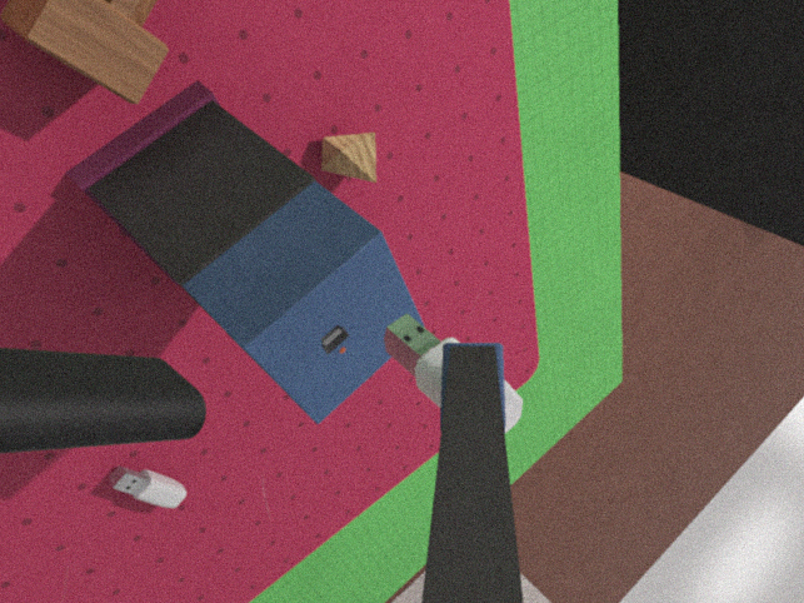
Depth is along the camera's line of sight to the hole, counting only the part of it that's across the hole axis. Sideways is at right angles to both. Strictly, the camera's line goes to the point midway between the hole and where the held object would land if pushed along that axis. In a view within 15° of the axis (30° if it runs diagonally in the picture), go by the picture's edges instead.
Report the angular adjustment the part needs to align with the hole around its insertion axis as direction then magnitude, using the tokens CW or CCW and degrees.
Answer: CCW 13
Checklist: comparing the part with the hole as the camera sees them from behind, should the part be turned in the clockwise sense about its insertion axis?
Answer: No
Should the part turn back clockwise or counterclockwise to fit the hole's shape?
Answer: counterclockwise
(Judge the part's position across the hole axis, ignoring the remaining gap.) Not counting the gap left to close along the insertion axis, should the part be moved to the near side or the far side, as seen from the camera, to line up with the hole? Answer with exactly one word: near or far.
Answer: far
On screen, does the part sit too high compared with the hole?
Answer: Yes
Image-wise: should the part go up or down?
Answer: Down
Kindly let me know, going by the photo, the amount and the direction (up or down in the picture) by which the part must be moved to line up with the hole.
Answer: Down, 12 mm
